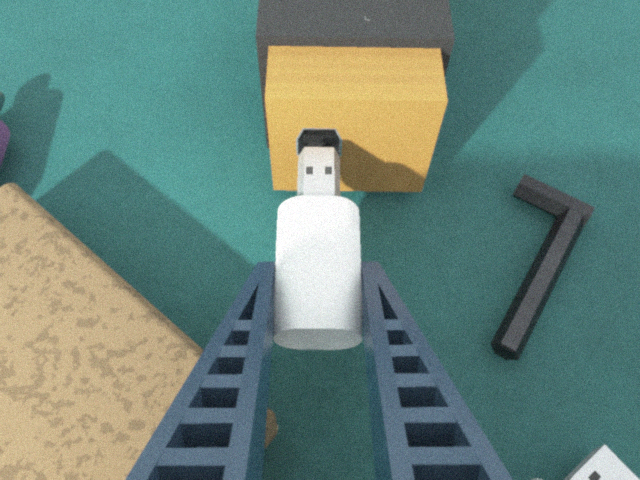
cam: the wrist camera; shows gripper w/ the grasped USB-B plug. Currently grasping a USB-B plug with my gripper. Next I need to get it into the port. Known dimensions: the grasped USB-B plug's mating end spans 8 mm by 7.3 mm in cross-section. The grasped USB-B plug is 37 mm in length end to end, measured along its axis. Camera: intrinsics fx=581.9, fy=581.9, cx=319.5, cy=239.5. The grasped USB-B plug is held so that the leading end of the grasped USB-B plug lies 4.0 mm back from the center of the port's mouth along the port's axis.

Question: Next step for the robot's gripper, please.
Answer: It's lined up and straight, so guide it straight in.
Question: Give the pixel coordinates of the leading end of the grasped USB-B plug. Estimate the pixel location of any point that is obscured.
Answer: (319,158)
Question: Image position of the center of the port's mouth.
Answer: (319,142)
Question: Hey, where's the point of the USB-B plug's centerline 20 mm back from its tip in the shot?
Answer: (318,247)
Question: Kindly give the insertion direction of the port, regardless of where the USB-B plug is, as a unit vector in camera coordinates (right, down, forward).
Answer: [0.01, -0.87, 0.50]
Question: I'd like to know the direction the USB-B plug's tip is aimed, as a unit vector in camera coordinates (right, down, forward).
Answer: [0.00, -0.87, 0.50]
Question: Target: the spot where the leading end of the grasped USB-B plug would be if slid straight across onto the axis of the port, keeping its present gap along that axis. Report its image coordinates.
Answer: (318,158)
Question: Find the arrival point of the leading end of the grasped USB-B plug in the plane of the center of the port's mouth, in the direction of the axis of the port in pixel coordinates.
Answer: (319,142)
